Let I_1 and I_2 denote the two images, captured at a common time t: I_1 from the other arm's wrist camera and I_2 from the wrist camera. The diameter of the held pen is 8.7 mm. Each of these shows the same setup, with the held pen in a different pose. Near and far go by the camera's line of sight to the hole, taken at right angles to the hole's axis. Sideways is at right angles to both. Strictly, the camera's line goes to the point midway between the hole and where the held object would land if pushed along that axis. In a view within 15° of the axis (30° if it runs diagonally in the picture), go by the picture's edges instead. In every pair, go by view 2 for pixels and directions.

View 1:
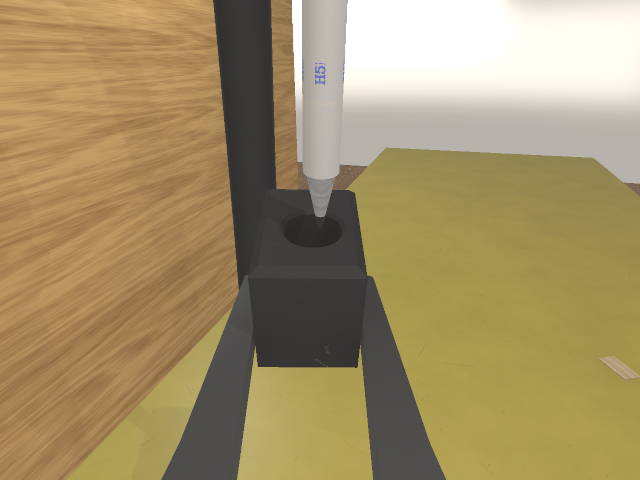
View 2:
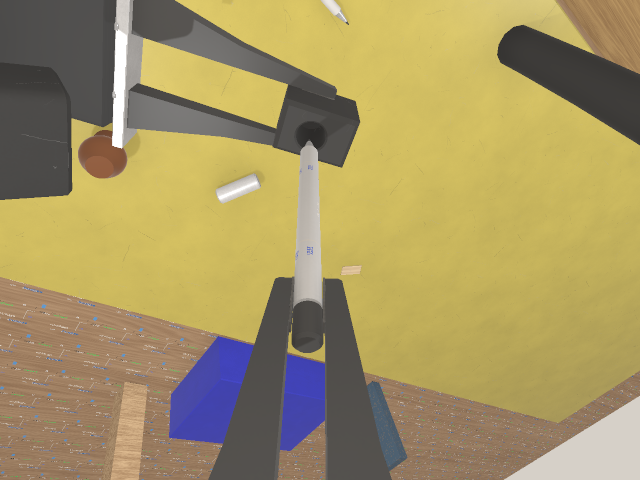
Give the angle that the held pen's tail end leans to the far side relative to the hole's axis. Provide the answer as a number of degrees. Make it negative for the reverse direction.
0
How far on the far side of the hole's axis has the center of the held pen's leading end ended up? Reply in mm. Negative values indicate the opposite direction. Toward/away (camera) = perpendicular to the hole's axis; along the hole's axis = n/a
+2
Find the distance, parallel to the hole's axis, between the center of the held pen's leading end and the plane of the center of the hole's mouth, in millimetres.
0 mm

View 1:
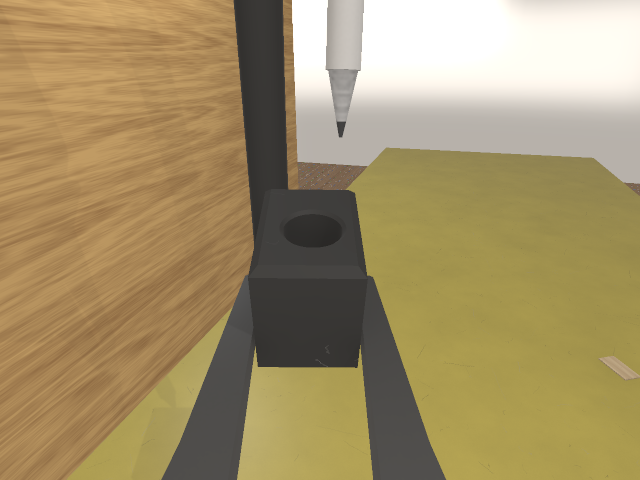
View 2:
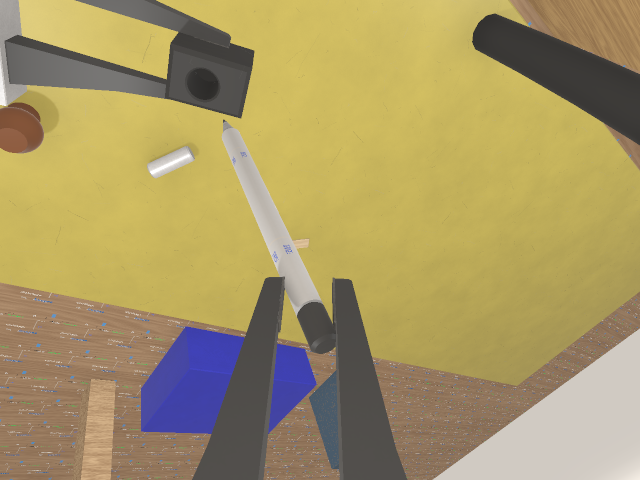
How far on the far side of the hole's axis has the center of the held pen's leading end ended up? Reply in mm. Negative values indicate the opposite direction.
+5
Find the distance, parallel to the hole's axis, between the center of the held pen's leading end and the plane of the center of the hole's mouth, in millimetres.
19 mm

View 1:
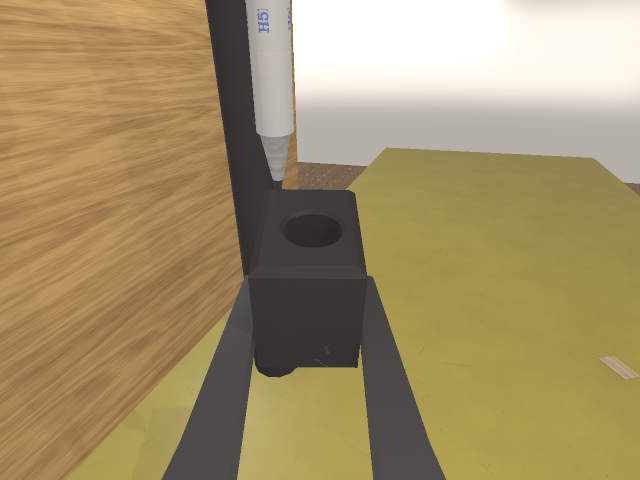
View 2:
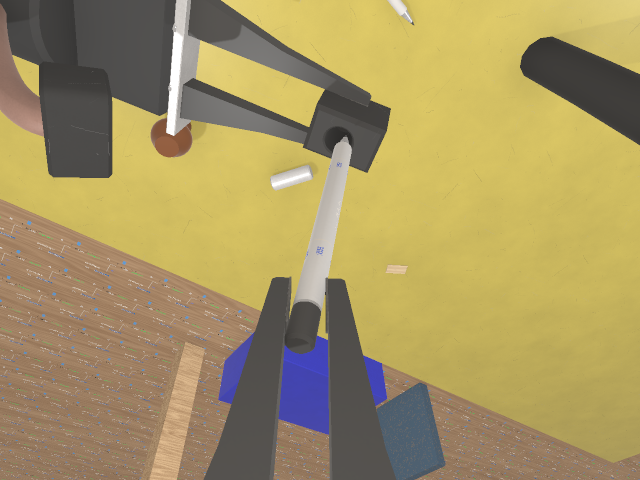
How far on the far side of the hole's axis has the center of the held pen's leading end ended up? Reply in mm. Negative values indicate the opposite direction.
-9
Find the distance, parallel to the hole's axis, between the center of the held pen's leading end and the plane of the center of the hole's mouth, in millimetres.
8 mm

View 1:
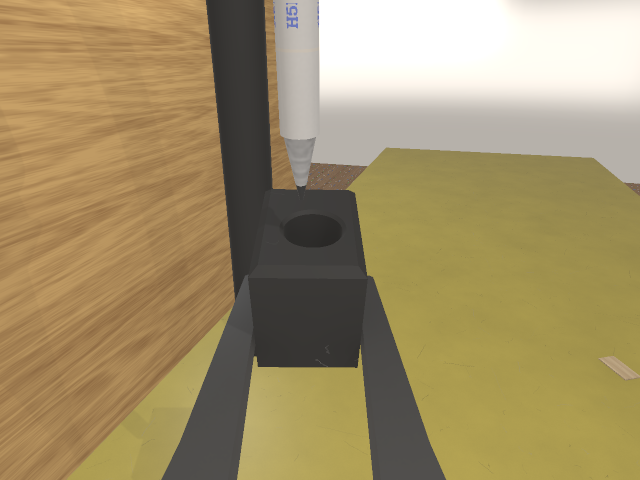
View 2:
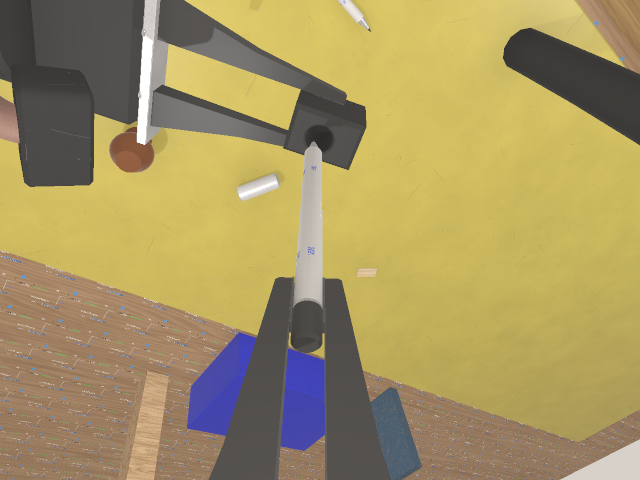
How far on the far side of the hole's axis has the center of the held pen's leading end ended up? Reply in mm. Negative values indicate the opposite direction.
-3
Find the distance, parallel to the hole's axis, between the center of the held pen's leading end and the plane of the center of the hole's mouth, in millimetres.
10 mm

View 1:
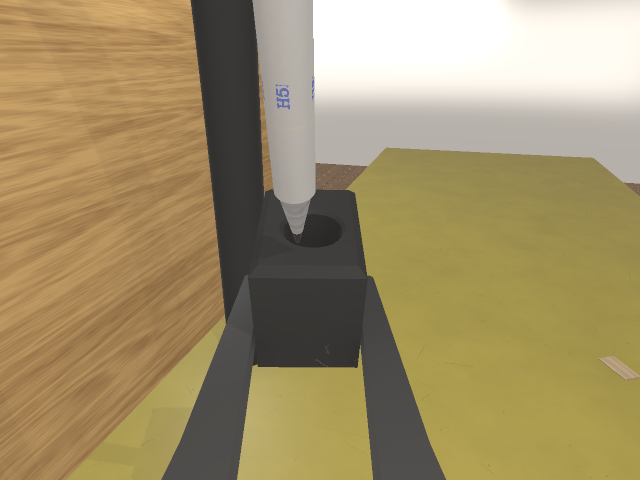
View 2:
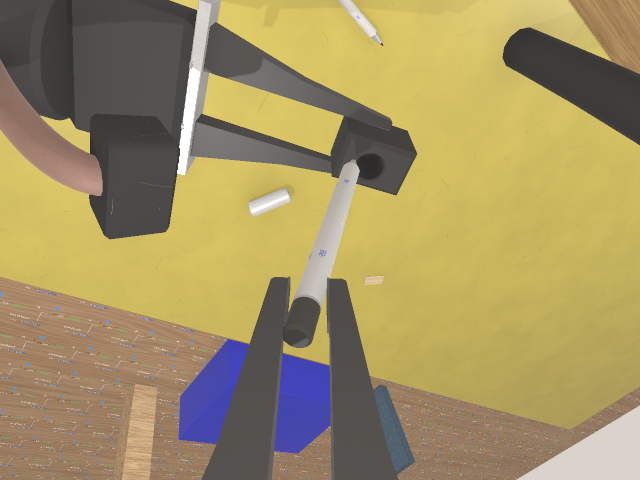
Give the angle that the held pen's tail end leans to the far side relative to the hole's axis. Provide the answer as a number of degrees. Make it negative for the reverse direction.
-7
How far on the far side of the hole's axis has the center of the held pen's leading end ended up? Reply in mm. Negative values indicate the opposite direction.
-8
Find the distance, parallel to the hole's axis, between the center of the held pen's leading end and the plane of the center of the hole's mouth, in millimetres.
3 mm
